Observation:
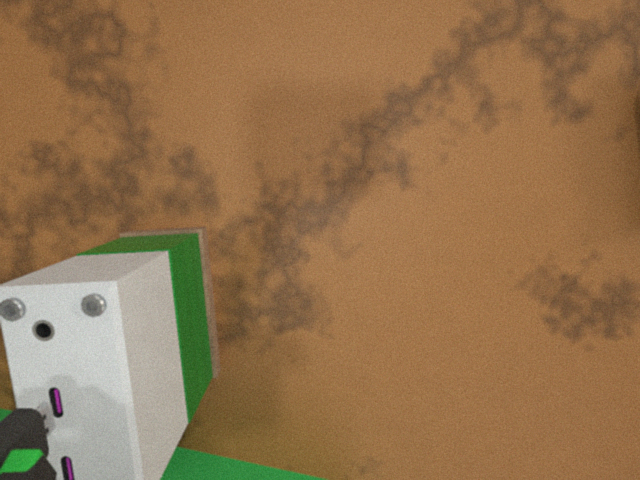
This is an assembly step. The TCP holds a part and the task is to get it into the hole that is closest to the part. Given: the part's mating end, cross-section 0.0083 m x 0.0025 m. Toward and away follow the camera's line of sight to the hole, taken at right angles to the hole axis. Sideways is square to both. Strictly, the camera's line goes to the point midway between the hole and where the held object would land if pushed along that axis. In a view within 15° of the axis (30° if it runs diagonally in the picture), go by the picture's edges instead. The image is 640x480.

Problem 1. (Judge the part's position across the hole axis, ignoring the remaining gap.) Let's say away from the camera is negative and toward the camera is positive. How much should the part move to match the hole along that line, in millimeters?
-4 mm
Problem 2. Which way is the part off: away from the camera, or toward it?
toward
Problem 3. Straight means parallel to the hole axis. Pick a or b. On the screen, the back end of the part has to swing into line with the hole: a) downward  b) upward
b
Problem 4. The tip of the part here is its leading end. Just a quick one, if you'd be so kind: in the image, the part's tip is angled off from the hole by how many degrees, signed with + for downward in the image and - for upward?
-2°
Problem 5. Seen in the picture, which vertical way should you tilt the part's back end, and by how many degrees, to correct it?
Up, 2°
